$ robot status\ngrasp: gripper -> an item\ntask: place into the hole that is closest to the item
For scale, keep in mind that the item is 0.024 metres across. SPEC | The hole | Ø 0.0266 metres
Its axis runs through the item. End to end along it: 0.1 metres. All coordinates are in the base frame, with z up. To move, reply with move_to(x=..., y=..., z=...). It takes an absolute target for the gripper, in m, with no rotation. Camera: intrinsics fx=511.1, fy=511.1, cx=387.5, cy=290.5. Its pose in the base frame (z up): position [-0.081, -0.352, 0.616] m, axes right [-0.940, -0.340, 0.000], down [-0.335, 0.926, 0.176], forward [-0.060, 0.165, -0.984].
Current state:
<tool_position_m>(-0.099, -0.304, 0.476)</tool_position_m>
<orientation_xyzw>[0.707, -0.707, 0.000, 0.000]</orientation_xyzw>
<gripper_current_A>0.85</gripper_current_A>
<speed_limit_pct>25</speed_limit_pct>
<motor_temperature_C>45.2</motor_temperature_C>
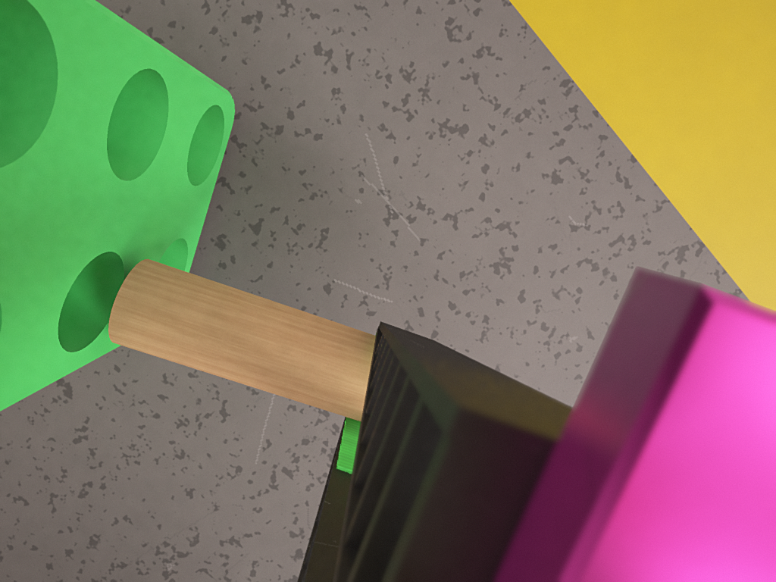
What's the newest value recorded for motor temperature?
45.2 C

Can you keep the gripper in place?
move_to(x=-0.099, y=-0.304, z=0.476)
